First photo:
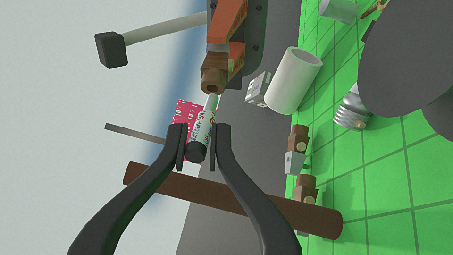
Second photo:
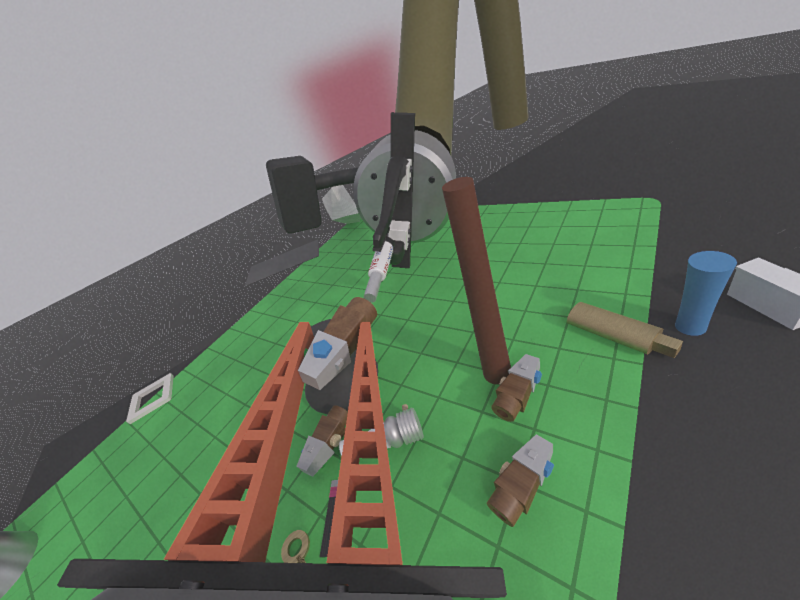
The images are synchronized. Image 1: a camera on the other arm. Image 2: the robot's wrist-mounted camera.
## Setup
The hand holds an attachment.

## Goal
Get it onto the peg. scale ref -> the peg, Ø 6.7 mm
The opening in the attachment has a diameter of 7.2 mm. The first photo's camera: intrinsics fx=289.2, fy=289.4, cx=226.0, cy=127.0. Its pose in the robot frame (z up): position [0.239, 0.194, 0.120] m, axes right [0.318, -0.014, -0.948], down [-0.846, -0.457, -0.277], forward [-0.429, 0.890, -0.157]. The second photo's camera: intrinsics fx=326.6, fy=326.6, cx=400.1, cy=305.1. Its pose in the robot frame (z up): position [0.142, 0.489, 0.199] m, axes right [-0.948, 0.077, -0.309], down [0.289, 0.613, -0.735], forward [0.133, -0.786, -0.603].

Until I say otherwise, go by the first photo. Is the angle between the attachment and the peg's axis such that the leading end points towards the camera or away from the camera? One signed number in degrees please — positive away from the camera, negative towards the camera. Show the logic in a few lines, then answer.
Leading end at (212,88)
30 mm back along its center line: (219,53)
If it were straight, that would be at (220,64)
The difference has a component of 11.0 px towards the camera
At about 1.33 px/mm, that's 11.0 / 1.33 = 8.3 mm
Its back end leans asin(8.3 / 30) = 16° that way, so its leading end points away from the camera
Final answer: 16
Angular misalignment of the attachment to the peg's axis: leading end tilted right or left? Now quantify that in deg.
right, 6°
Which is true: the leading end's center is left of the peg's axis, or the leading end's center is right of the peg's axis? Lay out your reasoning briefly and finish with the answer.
Leading end at (212,88), peg at (213,98)
Gap along the axis ≈ 9.3 mm
Pushed straight on, it lands at (209,97)
Its miss has a component of 4.0 px left
Scale that way ≈ 1.71 px/mm
Offset = 4.0 / 1.71 = 2.3 mm
Final answer: left
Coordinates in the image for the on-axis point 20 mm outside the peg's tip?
(218,80)
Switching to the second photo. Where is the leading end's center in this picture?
(364,308)
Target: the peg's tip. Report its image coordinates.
(369,298)
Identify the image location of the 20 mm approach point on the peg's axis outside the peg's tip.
(360,328)
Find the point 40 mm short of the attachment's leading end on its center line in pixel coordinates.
(315,371)
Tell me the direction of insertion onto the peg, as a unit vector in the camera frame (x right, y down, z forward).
[0.15, -0.73, 0.67]
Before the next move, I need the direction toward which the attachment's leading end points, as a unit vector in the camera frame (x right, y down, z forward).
[0.44, -0.66, 0.61]
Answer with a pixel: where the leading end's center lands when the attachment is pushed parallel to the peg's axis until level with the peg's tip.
(368,295)
